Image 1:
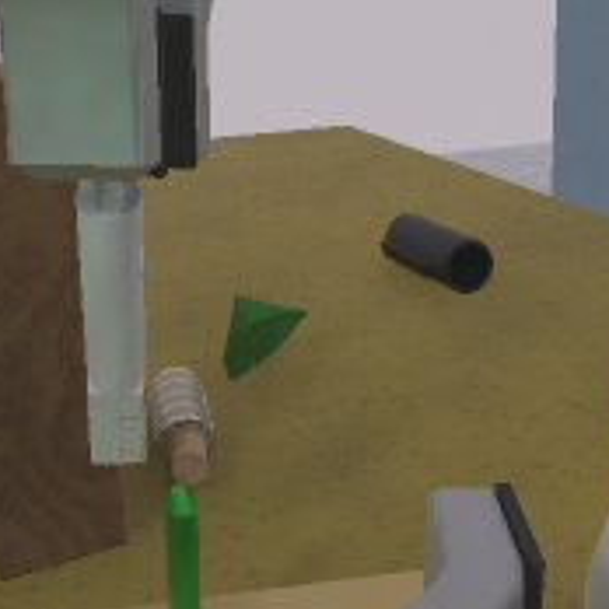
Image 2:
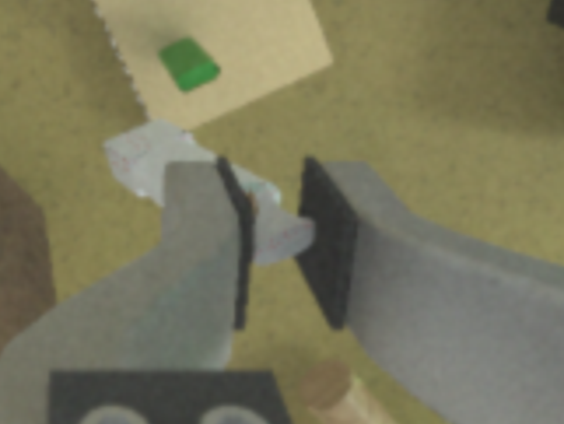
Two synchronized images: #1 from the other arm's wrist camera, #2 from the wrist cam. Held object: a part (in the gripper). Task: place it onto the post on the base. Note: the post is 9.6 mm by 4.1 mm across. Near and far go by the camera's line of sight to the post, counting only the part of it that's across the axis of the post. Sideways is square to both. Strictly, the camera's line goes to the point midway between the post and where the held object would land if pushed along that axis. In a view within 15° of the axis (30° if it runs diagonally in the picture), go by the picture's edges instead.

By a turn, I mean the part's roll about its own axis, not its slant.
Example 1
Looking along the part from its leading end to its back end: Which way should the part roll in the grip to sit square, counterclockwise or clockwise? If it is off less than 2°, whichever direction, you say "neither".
counterclockwise
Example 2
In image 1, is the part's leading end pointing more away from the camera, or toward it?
away
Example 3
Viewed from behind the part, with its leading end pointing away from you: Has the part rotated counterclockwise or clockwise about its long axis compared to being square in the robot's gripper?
counterclockwise
